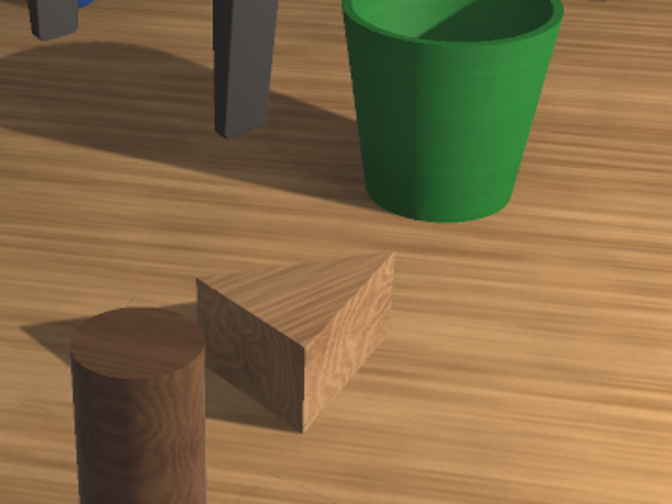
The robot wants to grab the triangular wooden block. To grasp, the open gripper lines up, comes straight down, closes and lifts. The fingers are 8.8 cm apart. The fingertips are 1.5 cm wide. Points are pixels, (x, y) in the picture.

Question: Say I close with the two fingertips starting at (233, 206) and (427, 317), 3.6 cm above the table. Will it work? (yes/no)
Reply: no
